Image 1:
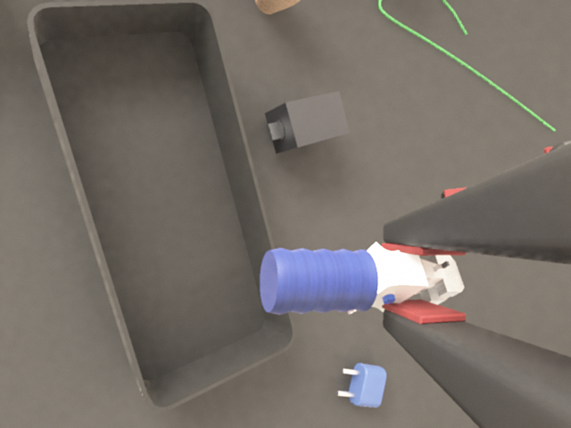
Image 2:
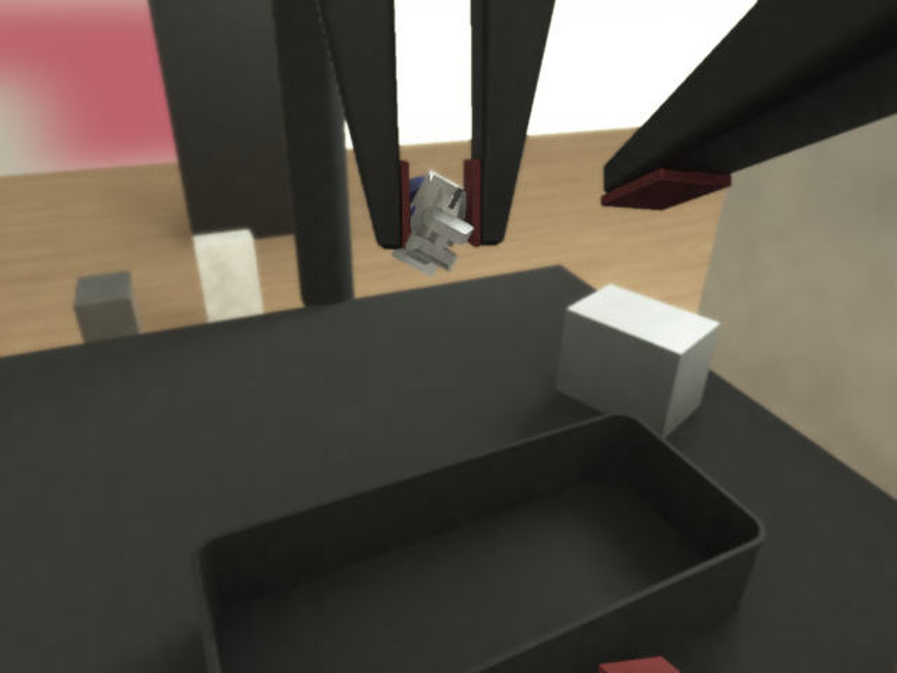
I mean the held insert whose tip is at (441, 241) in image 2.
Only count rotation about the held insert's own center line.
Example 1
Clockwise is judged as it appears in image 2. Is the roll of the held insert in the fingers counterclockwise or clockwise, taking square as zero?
clockwise

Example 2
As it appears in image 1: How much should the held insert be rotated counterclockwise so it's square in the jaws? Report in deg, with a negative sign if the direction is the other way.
-29

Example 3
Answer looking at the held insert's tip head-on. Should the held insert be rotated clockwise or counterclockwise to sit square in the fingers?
counterclockwise

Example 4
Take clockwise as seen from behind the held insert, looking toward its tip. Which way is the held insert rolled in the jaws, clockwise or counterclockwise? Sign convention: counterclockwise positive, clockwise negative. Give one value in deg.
+29

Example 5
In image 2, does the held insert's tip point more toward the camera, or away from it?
toward
